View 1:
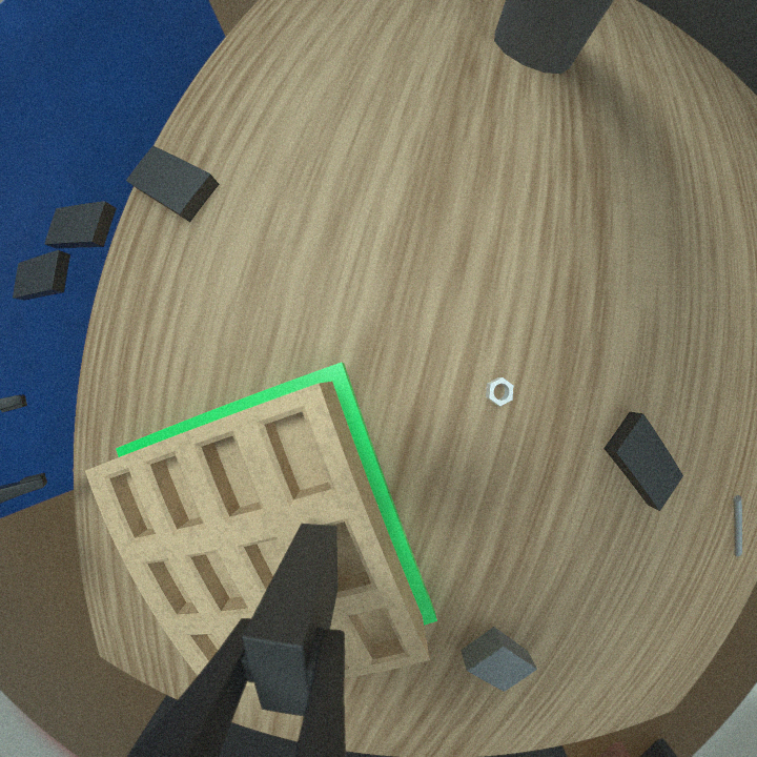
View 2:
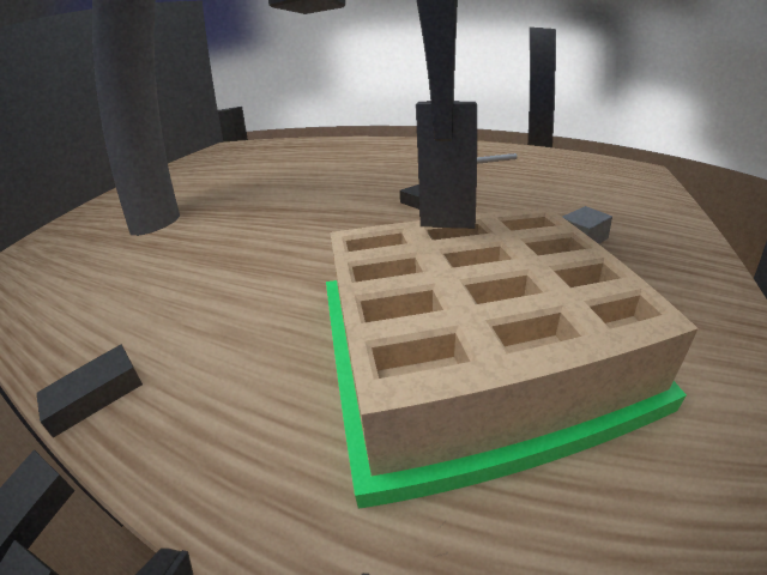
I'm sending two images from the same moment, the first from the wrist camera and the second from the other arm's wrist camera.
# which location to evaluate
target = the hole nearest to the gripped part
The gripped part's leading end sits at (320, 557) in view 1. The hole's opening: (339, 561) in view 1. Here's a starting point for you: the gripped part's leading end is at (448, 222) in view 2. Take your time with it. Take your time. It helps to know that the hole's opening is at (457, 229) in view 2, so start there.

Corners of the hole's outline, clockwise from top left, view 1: (306, 533), (344, 523), (371, 586), (335, 594)
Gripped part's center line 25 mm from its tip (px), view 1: (308, 592)
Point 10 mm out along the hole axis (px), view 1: (336, 573)
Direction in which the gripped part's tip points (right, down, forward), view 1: [-0.01, -0.03, 1.00]
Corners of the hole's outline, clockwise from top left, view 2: (426, 226), (478, 220), (489, 231), (434, 238)
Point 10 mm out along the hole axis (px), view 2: (458, 212)
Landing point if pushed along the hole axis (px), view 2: (447, 233)
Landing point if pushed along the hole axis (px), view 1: (322, 549)
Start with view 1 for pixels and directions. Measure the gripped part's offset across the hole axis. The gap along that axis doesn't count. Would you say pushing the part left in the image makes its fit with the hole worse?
Yes
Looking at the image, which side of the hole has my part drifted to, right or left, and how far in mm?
Left, 8.0 mm
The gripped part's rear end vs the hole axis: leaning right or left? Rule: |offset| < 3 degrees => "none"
none
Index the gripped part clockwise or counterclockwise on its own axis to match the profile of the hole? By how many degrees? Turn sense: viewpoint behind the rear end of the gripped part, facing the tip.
21 degrees counterclockwise
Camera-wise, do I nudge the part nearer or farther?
farther
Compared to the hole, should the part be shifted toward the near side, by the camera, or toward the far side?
Toward the far side, 3.6 mm.
